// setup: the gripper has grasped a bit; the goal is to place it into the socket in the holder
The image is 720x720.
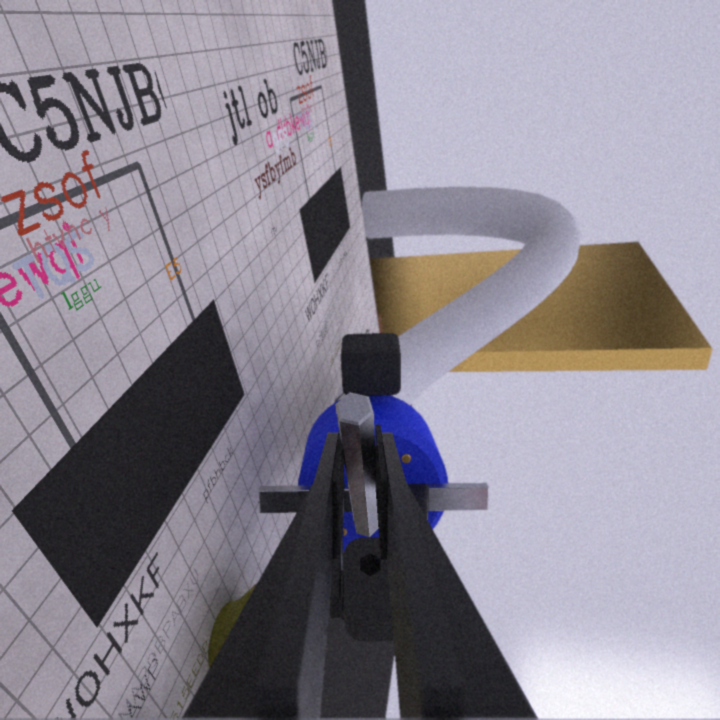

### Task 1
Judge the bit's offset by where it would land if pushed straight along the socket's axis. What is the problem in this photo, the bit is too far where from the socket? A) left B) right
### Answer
A
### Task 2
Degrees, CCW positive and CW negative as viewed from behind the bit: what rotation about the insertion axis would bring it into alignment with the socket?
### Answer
-12°
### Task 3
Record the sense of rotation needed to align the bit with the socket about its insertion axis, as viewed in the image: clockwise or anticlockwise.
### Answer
clockwise
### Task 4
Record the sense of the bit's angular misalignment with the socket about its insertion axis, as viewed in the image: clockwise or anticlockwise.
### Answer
anticlockwise
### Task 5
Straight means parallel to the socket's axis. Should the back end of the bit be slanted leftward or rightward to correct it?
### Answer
It should be slanted rightward.
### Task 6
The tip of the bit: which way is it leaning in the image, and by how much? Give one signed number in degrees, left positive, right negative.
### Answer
-3°
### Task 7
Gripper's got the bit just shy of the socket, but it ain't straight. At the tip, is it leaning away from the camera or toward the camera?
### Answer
Away
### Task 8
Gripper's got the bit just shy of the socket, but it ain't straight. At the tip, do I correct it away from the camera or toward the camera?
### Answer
Toward
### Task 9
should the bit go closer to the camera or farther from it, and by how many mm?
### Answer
farther from the camera, 8 mm
